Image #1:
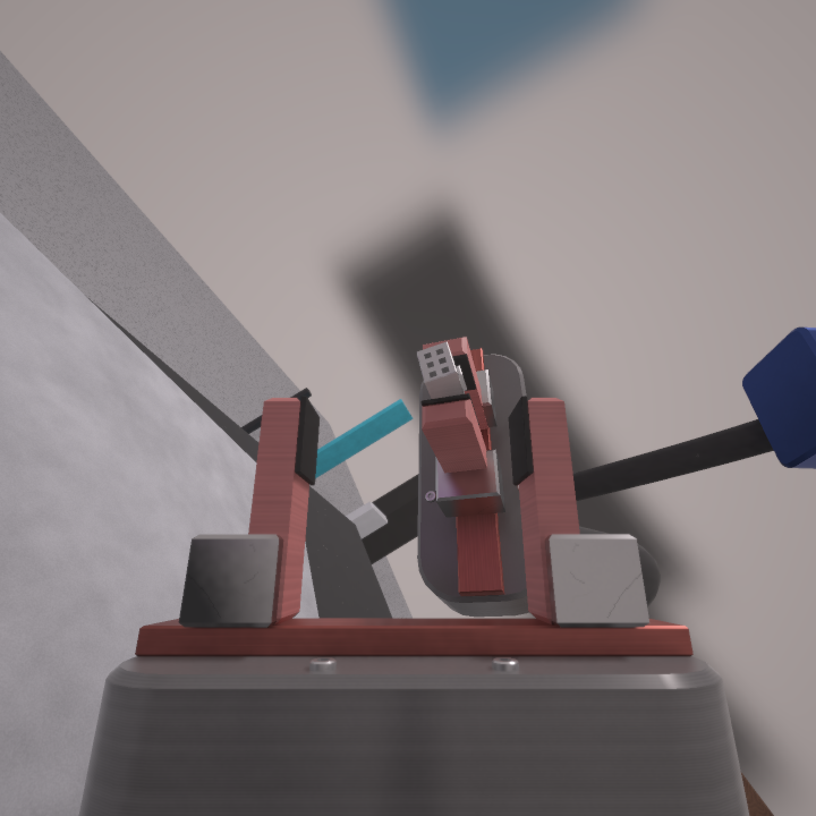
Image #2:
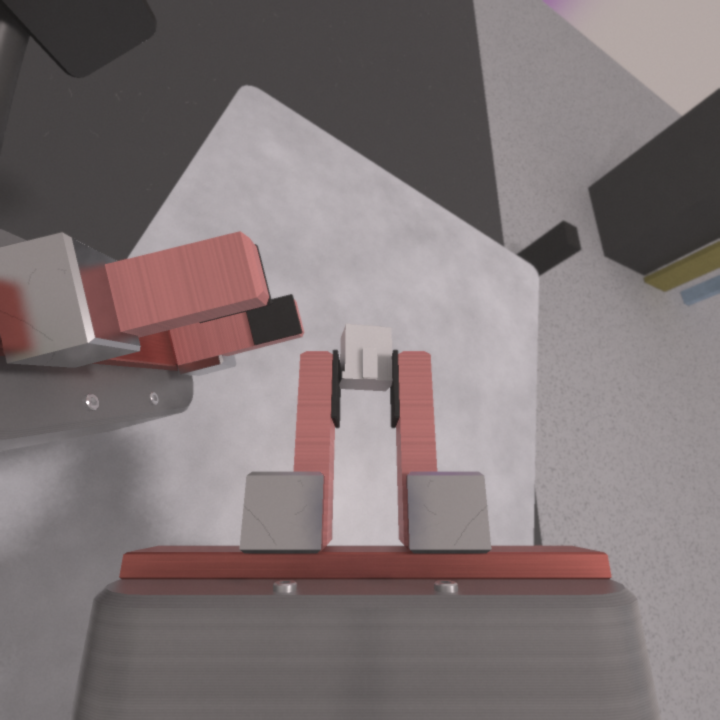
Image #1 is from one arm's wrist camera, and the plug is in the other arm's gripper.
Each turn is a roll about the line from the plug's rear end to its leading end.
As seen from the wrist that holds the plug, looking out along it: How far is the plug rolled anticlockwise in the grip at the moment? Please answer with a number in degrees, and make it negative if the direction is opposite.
-12
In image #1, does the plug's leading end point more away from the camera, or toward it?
Toward
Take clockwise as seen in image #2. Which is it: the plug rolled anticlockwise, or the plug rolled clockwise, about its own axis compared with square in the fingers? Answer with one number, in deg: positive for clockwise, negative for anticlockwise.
+12
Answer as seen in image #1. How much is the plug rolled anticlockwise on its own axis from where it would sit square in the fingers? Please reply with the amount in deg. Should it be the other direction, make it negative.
+12
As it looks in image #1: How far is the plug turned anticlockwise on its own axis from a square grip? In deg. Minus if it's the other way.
+12
